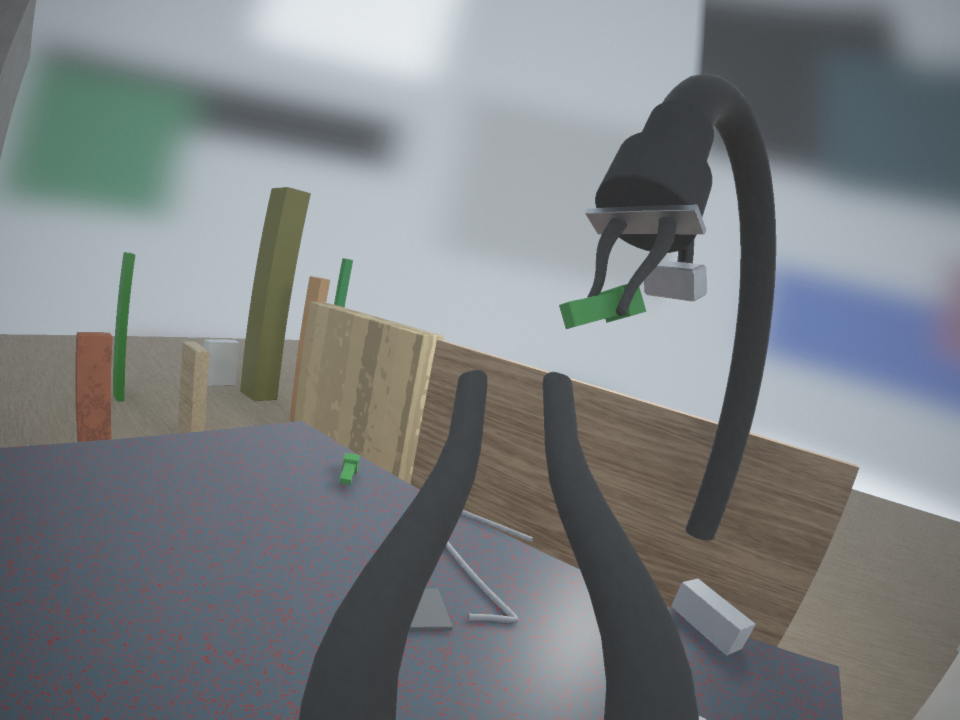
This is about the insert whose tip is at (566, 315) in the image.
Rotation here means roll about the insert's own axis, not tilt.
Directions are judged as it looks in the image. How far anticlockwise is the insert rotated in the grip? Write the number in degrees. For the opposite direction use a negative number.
+18.8
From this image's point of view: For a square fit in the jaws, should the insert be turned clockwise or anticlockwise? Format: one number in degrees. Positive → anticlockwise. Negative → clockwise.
-18.8
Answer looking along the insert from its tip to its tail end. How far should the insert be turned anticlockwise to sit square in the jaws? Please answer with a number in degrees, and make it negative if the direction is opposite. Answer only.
-18.8
